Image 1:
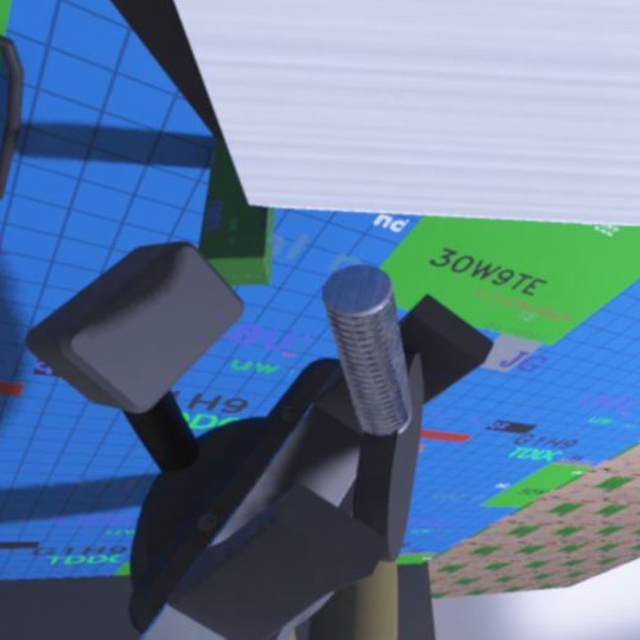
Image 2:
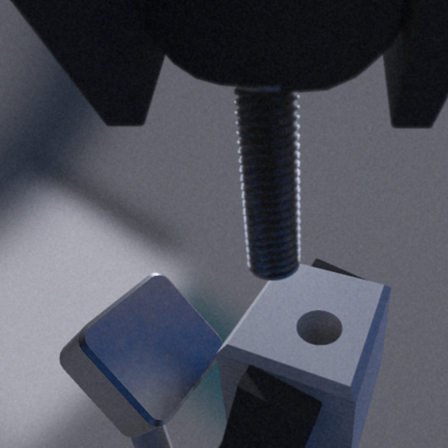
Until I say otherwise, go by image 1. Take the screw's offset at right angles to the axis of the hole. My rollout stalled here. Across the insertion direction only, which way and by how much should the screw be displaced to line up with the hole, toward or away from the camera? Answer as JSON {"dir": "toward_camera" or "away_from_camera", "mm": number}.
{"dir": "away_from_camera", "mm": 2}
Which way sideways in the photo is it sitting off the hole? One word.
left
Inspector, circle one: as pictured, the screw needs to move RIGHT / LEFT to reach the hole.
Right
